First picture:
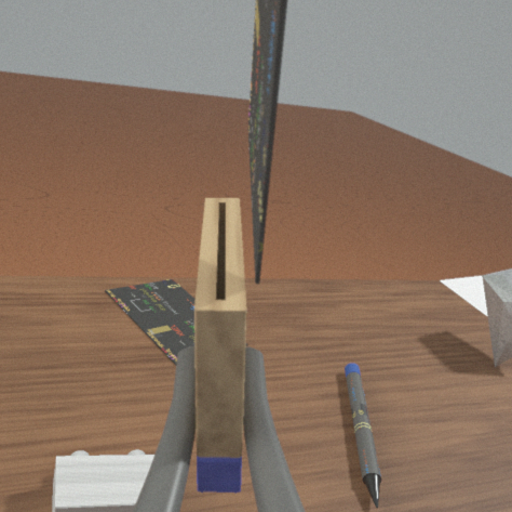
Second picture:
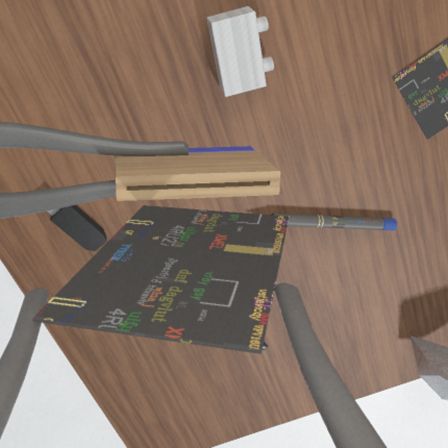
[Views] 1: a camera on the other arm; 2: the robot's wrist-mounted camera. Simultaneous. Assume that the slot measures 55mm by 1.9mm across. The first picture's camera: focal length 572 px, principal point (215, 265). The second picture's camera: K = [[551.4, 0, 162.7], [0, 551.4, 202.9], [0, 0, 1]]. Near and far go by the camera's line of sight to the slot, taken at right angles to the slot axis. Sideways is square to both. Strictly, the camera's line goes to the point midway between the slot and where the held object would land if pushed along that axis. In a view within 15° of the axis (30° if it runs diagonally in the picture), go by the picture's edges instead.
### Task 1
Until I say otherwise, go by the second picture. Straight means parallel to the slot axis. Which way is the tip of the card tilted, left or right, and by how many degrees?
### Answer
Right, 19 degrees

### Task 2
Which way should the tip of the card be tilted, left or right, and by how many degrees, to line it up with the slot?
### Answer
Left, 19 degrees

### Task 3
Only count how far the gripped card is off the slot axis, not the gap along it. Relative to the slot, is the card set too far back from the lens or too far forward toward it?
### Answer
Too far back from the lens, 8 mm.

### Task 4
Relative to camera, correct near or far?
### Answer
Near

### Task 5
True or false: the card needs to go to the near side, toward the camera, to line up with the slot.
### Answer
True
